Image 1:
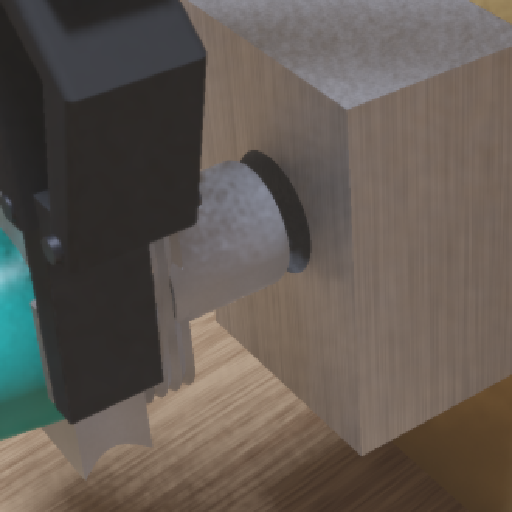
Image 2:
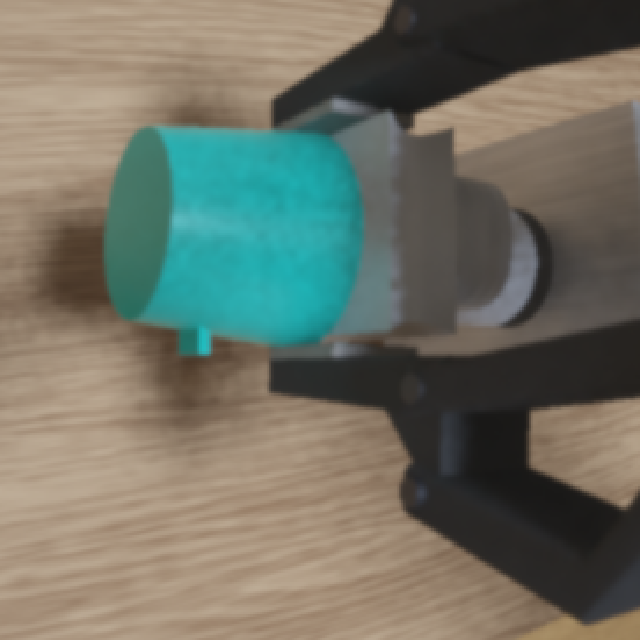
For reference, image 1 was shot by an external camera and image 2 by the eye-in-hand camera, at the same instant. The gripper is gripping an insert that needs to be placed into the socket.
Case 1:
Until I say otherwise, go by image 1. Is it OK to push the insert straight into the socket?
Yes. It's lined up and straight, so push it straight in.
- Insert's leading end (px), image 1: (254, 220)
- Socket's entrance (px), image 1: (273, 212)
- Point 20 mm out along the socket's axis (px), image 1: (191, 246)
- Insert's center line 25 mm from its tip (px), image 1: (149, 264)
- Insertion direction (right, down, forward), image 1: [0.76, -0.34, 0.55]
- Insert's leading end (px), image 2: (494, 266)
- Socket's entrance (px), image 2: (509, 268)
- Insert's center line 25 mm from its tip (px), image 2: (412, 255)
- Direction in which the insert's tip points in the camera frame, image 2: [0.90, 0.05, 0.43]
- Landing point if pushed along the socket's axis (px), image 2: (508, 268)
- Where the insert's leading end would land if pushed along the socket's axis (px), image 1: (273, 212)
